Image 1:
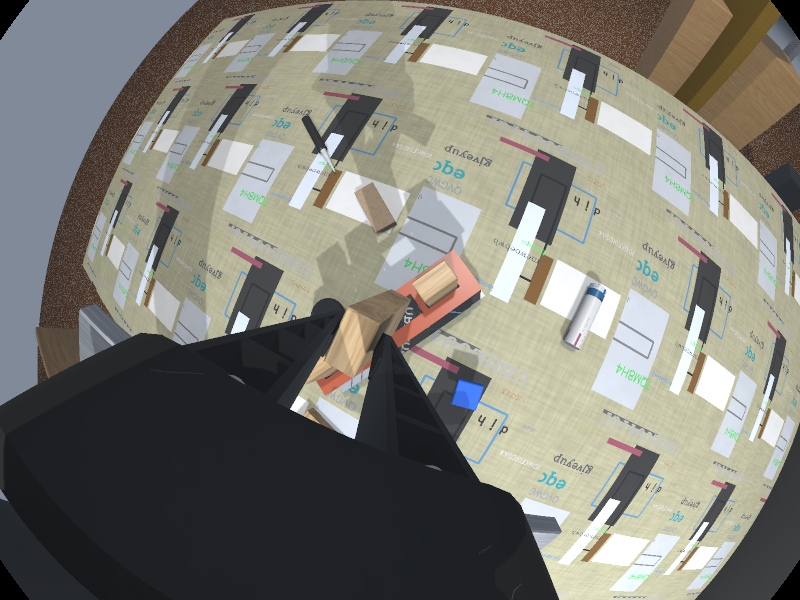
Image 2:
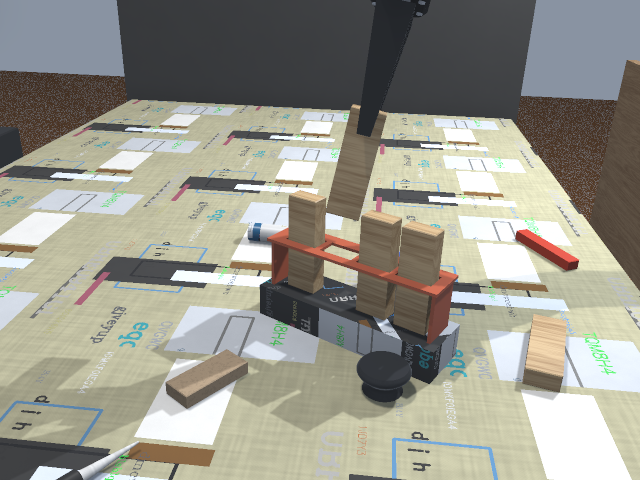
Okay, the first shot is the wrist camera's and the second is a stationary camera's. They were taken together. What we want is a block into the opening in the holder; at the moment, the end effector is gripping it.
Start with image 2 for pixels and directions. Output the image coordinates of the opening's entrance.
(341, 251)

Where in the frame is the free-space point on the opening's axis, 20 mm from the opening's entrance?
(342, 229)

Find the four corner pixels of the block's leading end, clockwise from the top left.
(328, 207), (359, 215), (357, 220), (326, 212)

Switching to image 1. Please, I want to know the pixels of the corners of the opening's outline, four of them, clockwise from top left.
(379, 315), (410, 293), (423, 312), (392, 334)

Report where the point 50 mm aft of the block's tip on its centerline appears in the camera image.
(373, 326)

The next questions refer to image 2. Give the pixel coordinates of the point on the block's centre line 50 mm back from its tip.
(357, 155)

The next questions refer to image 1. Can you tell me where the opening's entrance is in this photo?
(401, 313)

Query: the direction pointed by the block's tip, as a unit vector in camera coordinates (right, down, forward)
[0.18, -0.12, 0.98]

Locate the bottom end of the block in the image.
(392, 311)

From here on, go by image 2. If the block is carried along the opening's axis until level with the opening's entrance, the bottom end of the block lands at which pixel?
(341, 251)

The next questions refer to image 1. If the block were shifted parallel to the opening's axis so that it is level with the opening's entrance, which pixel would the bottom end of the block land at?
(401, 313)

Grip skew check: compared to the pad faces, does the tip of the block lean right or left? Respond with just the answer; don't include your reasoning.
Right

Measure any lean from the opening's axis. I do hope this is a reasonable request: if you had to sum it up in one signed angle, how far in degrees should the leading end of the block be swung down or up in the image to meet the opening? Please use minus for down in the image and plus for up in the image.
-11.9°

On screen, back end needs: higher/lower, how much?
Higher, 11.9°

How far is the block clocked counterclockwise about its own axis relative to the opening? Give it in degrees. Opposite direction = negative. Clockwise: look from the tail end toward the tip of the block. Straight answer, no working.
26.7

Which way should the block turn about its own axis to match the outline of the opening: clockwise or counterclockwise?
Clockwise

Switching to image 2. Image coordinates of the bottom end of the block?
(342, 214)

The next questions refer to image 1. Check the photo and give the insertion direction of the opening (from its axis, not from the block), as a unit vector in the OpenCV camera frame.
[0.18, 0.09, 0.98]
